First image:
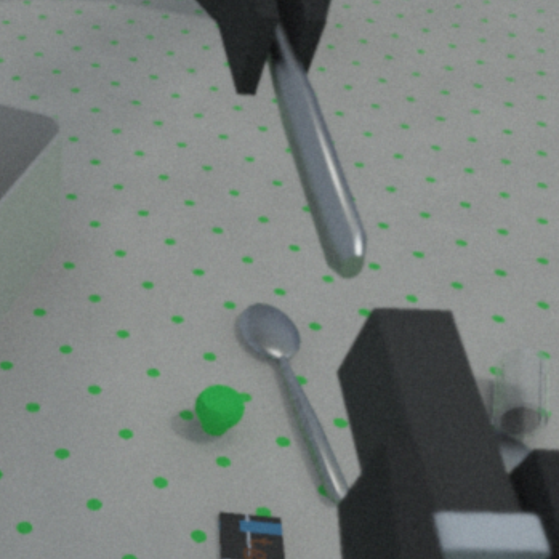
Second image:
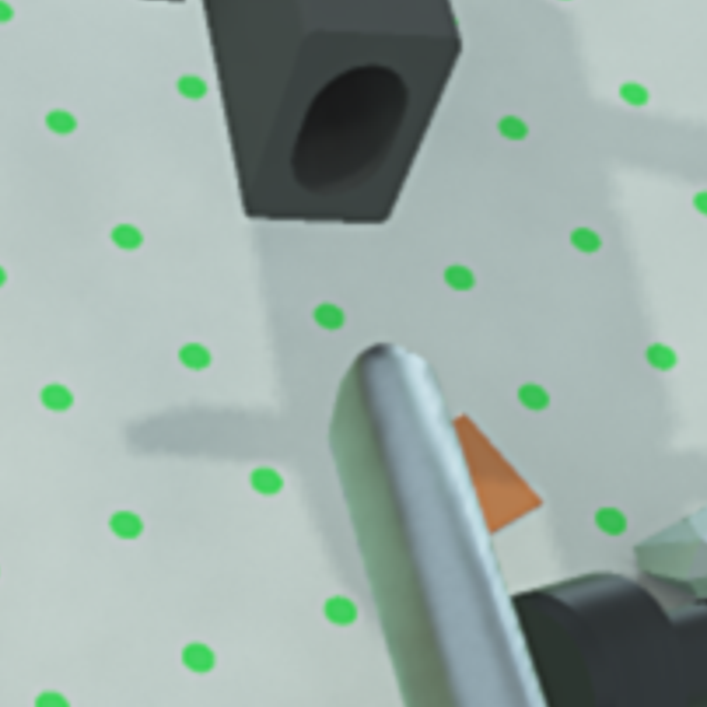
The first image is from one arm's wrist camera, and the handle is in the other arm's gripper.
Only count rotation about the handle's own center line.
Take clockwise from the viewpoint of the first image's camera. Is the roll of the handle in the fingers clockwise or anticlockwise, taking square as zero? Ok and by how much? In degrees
Anticlockwise, 11°
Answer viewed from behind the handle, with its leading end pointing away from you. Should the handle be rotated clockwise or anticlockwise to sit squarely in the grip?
Anticlockwise
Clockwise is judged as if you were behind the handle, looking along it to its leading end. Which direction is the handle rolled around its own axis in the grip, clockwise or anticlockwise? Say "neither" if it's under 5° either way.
Clockwise
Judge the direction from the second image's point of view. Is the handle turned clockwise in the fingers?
Yes
